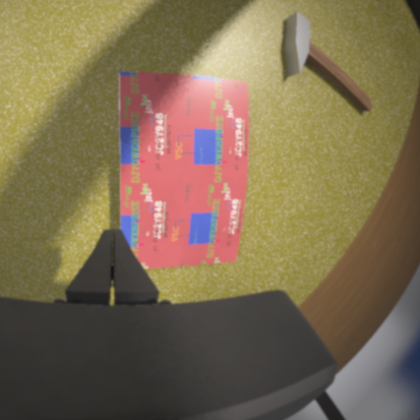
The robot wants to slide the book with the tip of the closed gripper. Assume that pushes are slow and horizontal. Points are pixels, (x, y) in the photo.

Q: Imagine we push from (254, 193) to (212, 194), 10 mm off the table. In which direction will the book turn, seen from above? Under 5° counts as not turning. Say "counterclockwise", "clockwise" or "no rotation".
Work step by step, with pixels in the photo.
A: In the photo, it goes mostly left.
The center of mass is at (185, 174).
The push's line passes below the center of mass.
Pushing left, below the center of mass, turns it clockwise.
Answer: clockwise
